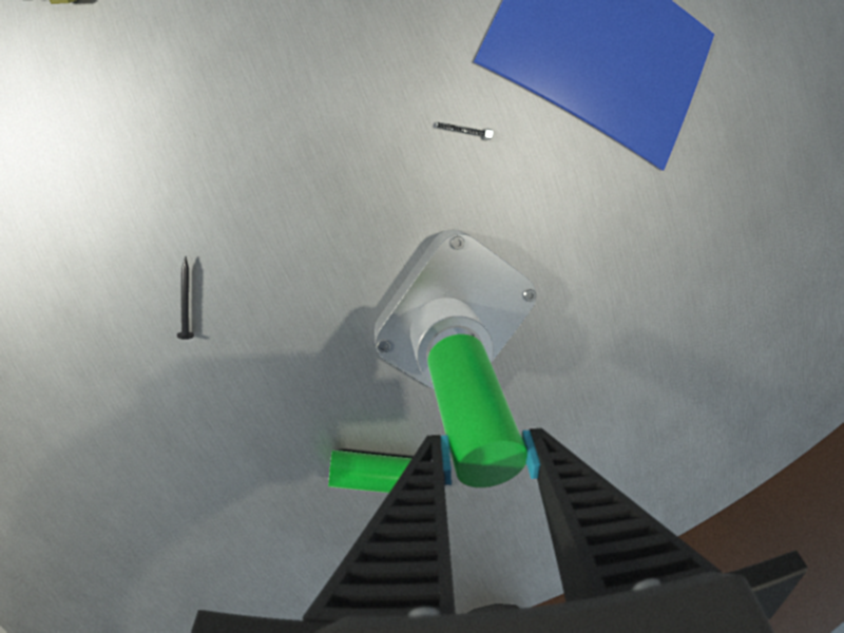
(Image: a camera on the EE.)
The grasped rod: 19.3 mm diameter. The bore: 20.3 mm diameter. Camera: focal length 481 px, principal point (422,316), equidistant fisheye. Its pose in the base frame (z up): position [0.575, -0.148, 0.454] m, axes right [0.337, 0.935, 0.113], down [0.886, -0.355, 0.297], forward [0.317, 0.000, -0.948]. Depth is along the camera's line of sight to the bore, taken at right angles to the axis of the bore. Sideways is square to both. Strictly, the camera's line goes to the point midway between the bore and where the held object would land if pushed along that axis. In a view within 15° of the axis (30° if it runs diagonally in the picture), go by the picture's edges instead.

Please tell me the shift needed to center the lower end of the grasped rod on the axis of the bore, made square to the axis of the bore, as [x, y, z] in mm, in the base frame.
[10.7, 1.3, 0.0]
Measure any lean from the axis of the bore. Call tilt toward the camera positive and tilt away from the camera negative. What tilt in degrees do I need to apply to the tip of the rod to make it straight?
-16°
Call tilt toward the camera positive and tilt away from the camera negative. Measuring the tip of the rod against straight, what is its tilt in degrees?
+16°
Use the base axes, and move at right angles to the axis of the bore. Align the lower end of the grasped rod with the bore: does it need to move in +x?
Yes
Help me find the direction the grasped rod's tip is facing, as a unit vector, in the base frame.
[-0.28, 0.06, -0.96]
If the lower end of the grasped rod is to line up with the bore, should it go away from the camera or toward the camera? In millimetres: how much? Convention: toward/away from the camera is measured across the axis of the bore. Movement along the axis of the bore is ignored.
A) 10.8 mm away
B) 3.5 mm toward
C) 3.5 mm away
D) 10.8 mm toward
A
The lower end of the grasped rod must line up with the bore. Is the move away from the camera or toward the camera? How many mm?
Away, 10.8 mm
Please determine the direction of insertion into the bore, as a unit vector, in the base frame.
[0.00, 0.00, -1.00]
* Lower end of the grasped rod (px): (456,357)
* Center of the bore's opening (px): (455,353)
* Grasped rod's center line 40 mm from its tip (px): (487,451)
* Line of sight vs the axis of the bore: 24 deg
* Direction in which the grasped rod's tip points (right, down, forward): [-0.15, -0.55, 0.82]
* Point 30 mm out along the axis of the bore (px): (471,387)
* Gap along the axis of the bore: 27.6 mm
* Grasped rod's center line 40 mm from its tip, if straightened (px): (485,417)
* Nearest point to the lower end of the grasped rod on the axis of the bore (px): (470,383)
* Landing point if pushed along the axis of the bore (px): (443,330)
